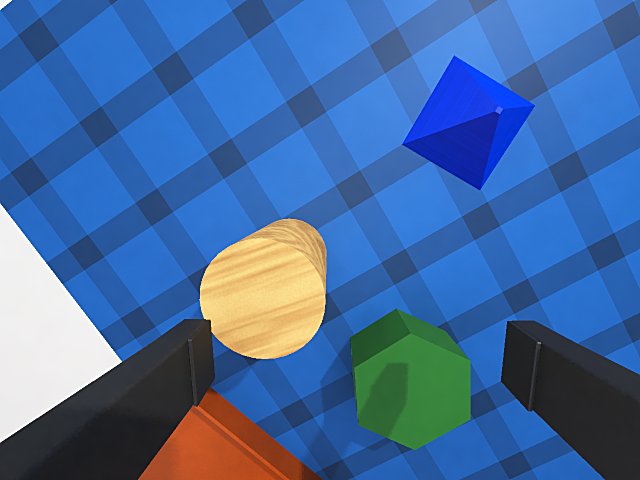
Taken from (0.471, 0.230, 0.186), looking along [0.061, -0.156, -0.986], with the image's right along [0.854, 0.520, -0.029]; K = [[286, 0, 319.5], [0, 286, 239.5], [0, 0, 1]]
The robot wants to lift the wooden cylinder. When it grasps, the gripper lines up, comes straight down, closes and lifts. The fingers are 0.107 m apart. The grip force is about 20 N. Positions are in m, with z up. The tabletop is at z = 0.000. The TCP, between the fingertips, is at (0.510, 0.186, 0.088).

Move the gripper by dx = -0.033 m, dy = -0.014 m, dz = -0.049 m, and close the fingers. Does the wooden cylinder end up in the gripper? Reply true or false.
true

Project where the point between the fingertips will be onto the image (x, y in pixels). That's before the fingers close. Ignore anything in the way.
(281, 290)

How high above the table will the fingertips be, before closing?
0.039 m

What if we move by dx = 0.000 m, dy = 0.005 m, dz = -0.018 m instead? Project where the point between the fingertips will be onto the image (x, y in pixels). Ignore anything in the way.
(357, 318)

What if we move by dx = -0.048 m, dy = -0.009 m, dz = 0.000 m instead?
(230, 304)
